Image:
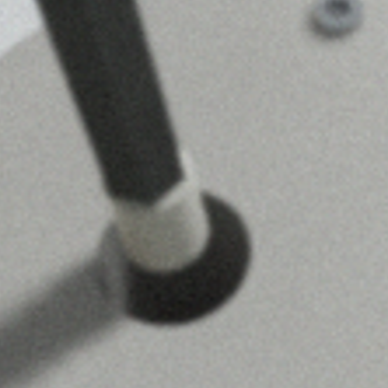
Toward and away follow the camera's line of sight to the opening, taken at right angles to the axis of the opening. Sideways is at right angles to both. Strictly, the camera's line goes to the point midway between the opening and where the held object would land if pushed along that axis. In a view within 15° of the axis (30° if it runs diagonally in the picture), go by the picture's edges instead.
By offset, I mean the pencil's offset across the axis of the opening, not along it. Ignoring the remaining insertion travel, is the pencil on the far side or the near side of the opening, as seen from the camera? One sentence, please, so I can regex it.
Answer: It is on the far side.
